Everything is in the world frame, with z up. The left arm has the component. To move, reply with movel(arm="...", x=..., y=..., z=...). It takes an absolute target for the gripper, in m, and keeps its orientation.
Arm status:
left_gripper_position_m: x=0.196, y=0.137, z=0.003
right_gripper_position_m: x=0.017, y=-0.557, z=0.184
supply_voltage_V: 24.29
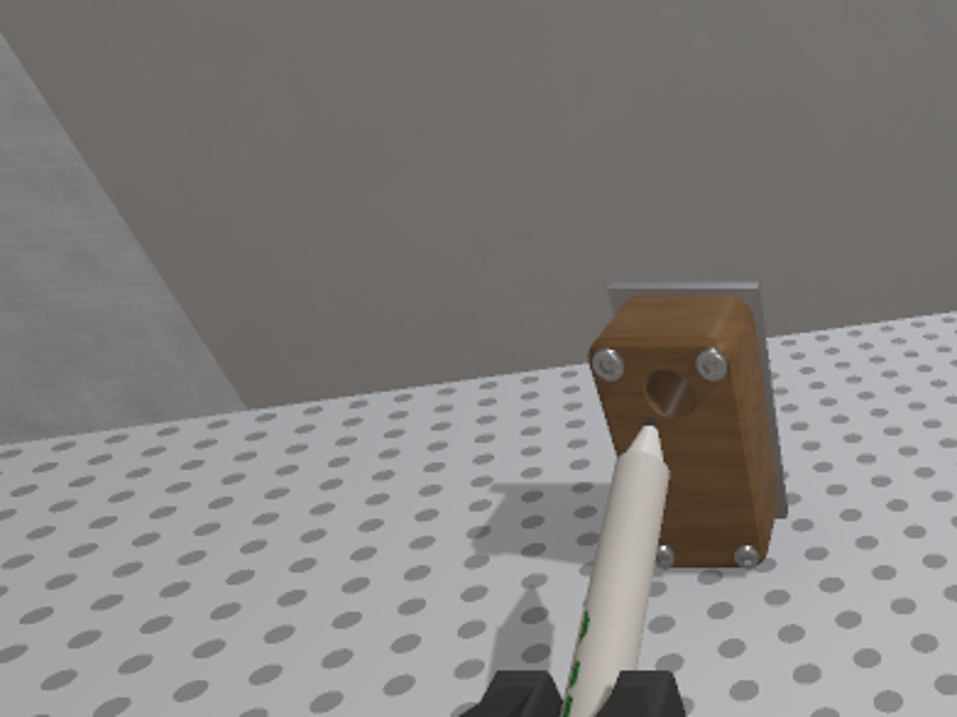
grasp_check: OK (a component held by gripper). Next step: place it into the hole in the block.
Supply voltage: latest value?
24.29 V
